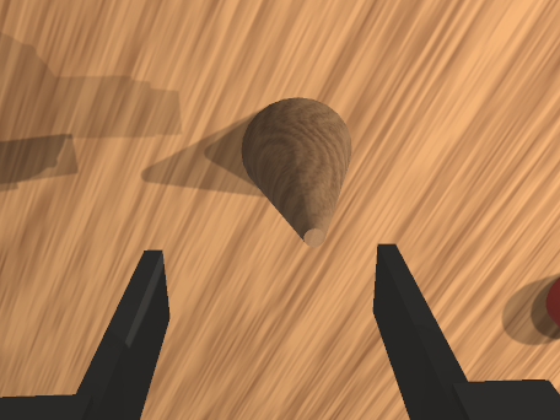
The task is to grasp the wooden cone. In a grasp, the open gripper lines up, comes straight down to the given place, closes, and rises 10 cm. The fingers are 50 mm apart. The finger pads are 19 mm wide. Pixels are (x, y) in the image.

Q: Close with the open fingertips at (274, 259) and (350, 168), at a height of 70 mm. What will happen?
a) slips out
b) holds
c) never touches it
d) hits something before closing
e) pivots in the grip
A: b
